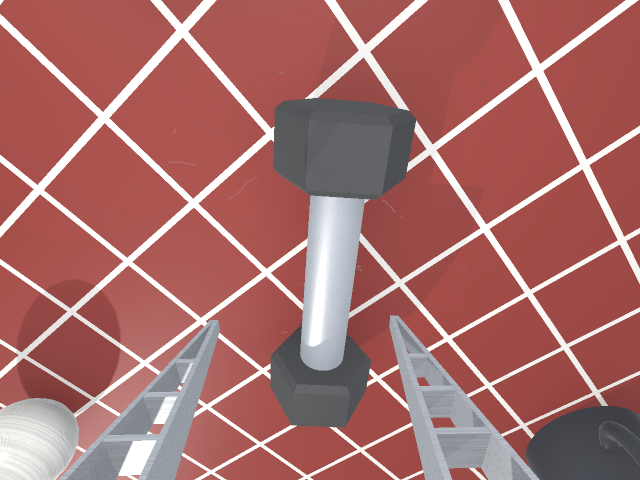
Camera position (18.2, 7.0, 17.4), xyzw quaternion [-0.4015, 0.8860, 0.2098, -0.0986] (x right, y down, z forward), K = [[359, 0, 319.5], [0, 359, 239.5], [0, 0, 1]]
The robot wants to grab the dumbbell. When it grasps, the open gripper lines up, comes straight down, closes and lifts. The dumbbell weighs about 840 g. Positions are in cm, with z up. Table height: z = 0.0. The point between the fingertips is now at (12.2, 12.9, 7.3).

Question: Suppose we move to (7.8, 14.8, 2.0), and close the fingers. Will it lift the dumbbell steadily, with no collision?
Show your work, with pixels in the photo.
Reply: Open fingertips: (279, 326) and (391, 323)
Their height above the table: 2.0 cm
Way in: clear.
The fingers overlap it by 1.6 cm from their tips.
Width at the pads: 2.4 cm
Once gripped, the pads press on it head-on.
Weight: about 840 g
Center of mass: (329, 278), 3.4 cm horizontally from the middle of where it's gripped
That's more twist than the pads can resist.
Answer: No
